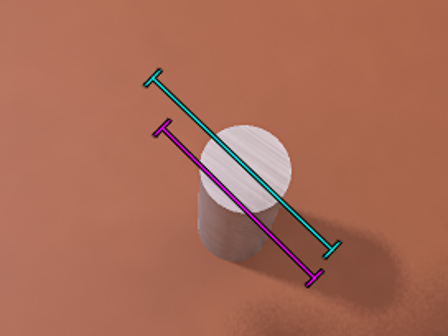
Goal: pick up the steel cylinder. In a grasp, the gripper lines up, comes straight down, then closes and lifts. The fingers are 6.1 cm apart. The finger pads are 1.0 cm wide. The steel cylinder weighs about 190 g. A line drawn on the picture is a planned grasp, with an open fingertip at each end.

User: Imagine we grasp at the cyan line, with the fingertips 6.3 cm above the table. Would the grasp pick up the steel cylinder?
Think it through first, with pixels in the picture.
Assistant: Open fingertips: [152, 78] and [332, 249]
Way in: clear.
Between the pads: nothing. They close 0.6 cm short of it.
Answer: No
